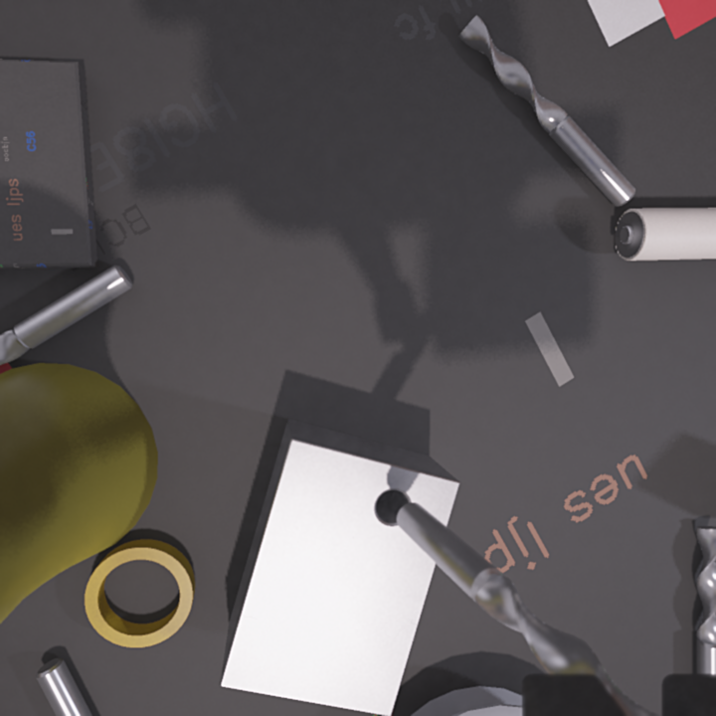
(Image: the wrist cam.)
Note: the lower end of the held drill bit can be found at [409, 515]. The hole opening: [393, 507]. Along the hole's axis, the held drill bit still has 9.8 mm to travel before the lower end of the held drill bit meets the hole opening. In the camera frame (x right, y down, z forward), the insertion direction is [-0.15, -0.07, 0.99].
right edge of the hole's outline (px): [409, 506]
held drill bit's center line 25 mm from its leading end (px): [475, 574]
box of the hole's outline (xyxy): [375, 490, 409, 524]
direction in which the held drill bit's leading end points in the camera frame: [-0.38, -0.17, 0.91]
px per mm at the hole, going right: 4.2
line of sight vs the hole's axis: 22°
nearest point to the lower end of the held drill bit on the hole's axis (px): [402, 522]
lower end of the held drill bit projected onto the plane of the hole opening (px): [399, 501]
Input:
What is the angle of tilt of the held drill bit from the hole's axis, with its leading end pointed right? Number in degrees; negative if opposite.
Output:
-14
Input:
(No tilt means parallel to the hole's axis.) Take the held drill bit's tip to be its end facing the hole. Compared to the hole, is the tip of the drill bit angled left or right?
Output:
Left.
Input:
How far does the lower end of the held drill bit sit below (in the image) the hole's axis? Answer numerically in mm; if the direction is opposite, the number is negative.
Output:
-1.5
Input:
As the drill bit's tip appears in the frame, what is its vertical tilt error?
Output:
Tip tilted up
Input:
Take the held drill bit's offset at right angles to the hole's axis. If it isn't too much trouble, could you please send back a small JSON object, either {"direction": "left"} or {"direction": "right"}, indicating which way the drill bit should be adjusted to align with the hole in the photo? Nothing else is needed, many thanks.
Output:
{"direction": "left"}
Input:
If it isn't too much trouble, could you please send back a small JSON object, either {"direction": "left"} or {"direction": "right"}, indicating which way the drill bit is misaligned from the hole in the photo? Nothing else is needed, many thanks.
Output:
{"direction": "right"}
